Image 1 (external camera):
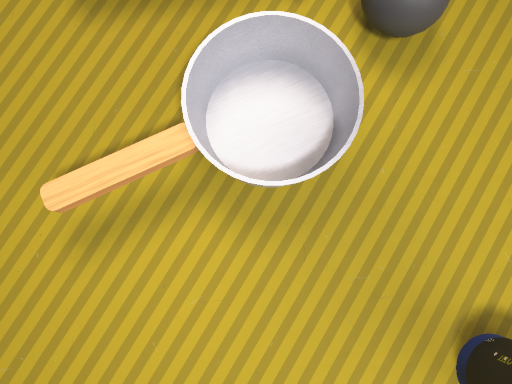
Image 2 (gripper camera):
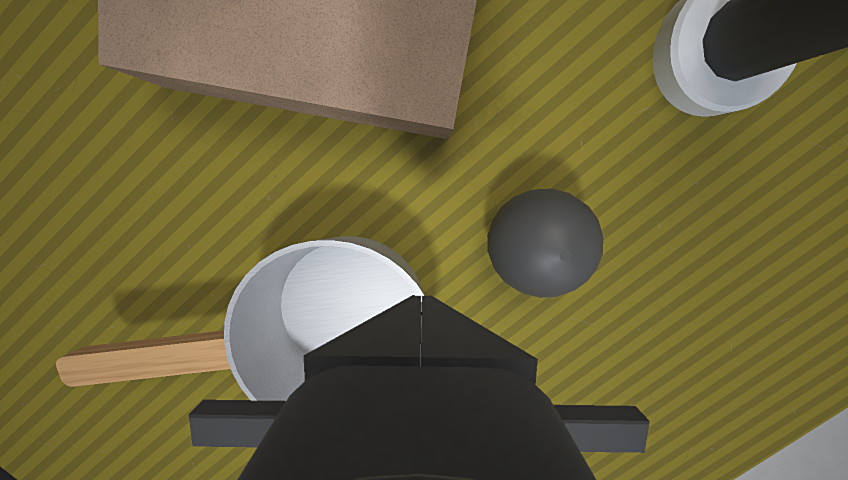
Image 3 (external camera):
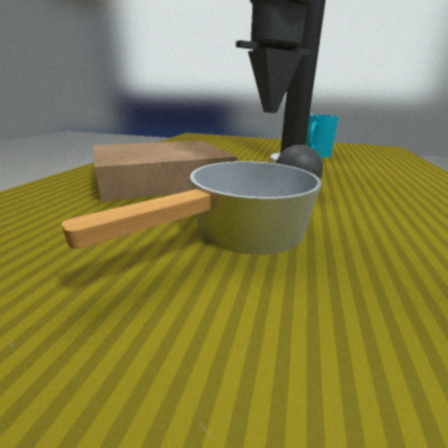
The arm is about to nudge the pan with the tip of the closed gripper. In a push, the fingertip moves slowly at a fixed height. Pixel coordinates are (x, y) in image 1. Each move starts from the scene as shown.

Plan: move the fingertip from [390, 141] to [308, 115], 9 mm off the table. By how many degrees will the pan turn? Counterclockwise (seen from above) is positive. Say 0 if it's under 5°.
14

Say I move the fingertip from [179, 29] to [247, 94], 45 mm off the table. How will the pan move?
It slides along with almost no turn.

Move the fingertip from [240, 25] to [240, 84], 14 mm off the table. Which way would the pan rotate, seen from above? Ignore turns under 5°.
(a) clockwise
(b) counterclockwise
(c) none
b

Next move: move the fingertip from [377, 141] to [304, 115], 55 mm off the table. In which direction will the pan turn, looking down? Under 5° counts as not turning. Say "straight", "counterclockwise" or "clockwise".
straight

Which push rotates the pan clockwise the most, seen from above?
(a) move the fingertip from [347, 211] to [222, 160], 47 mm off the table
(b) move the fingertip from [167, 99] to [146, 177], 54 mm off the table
(a)
